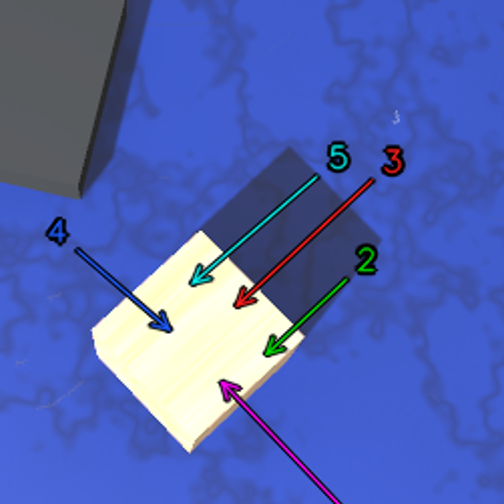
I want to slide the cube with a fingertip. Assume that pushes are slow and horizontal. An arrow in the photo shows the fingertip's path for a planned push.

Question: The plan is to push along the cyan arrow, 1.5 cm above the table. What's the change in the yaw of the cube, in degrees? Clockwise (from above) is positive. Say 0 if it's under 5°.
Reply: -16
